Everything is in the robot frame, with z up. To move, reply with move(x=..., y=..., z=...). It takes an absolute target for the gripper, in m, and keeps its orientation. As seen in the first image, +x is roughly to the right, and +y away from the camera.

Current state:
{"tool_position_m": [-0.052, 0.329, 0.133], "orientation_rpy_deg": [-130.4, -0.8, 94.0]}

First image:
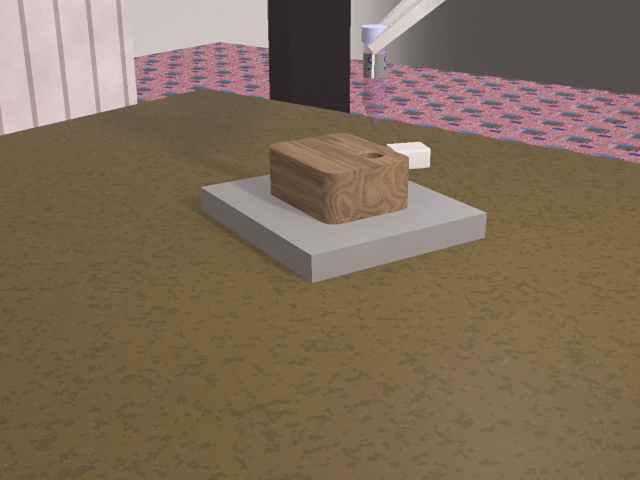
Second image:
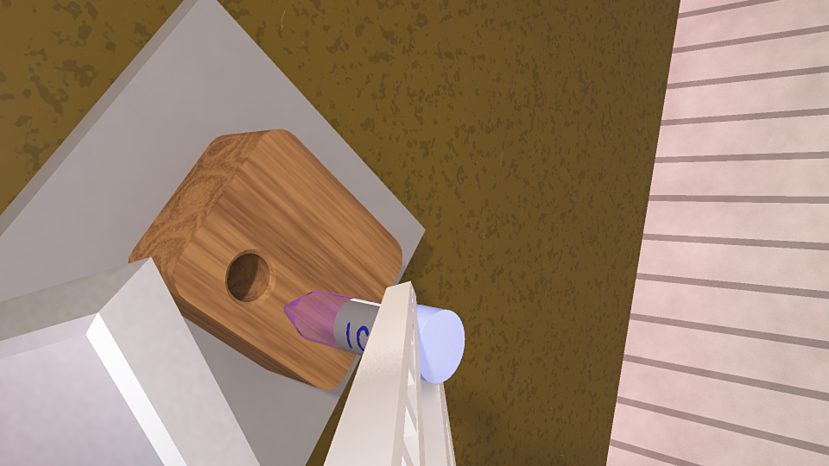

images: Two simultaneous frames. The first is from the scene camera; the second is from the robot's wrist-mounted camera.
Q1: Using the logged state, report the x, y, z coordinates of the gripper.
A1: [-0.052, 0.329, 0.133]
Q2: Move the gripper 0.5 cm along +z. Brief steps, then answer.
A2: Now at [-0.052, 0.329, 0.133]
Move by [0.000, 0.000, 0.005]
x: -0.052 + 0.000 = -0.052
y: 0.329 + 0.000 = 0.329
z: 0.133 + 0.005 = 0.138
So: move(x=-0.052, y=0.329, z=0.138)
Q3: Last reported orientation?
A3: [-130.4, -0.8, 94.0]
